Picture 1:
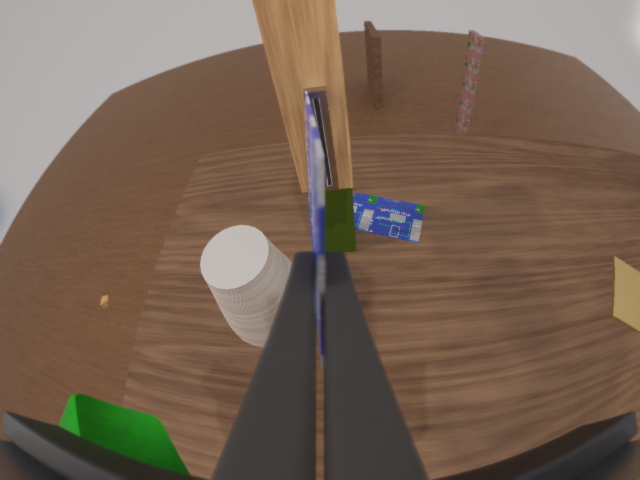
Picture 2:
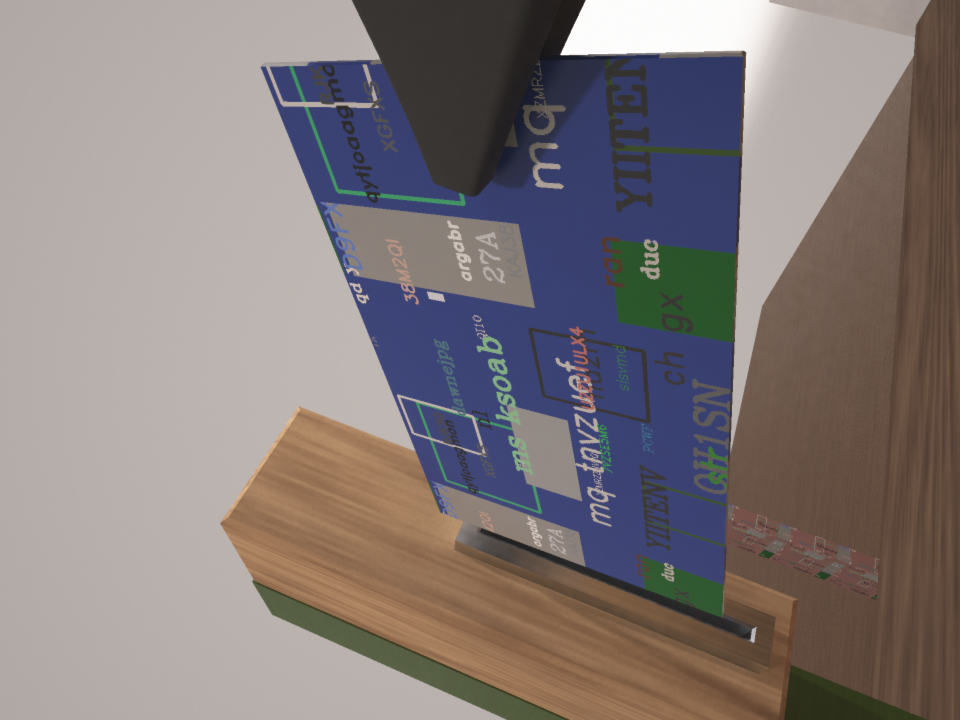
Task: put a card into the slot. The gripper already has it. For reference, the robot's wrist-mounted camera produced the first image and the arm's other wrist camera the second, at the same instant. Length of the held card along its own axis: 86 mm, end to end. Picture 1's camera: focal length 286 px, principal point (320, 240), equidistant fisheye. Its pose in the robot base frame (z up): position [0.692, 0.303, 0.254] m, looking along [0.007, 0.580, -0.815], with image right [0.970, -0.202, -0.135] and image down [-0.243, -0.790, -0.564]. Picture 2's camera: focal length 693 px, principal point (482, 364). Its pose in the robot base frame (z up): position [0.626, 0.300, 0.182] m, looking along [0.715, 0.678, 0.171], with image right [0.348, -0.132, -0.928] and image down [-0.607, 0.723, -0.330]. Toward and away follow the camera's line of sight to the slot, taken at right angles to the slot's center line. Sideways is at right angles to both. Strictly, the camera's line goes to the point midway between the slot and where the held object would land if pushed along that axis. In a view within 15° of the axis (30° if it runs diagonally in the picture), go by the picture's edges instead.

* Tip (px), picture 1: (307, 151)
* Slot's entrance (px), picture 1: (323, 147)
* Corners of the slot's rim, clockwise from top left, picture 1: (313, 100), (318, 99), (331, 185), (327, 185)
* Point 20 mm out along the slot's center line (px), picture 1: (324, 173)
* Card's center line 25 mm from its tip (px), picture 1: (309, 172)
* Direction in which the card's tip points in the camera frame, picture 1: [-0.07, -0.58, 0.81]
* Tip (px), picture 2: (566, 557)
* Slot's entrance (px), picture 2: (612, 578)
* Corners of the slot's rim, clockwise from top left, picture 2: (485, 521), (751, 627), (750, 638), (481, 531)
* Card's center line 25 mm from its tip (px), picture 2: (546, 466)
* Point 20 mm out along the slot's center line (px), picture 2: (637, 538)
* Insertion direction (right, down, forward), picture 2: [-0.06, 0.59, 0.81]
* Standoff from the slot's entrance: 15.4 mm
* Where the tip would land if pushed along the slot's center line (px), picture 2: (554, 586)
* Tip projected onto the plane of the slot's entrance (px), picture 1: (308, 132)
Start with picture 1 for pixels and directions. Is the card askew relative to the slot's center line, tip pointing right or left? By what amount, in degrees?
Left, 3.3°
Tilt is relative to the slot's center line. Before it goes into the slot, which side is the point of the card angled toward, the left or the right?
It's angled toward the left.
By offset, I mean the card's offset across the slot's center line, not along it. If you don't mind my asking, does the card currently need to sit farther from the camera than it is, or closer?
farther
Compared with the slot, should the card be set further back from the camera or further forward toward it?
Further back
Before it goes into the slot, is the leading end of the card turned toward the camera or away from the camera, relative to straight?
away
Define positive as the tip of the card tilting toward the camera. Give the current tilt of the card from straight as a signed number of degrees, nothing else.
-19.6
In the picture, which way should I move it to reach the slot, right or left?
right
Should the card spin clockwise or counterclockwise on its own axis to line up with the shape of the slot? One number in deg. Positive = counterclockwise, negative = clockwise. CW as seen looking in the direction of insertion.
+7.8
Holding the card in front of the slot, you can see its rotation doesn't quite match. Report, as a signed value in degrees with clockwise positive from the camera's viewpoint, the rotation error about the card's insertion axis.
+7.8 degrees
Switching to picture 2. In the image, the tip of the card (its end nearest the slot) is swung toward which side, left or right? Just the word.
right
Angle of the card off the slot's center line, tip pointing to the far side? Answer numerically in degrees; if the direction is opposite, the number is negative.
-2.9
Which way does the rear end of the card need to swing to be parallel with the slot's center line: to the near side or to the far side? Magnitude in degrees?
Near side, 2.9°
